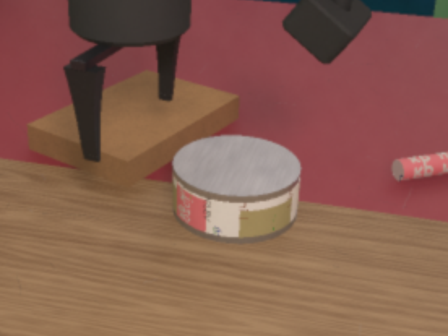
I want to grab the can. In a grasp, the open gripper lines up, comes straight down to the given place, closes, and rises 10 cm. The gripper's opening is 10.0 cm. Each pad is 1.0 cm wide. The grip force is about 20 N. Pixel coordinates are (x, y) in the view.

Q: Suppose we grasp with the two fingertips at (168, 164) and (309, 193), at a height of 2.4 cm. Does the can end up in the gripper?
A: Yes.
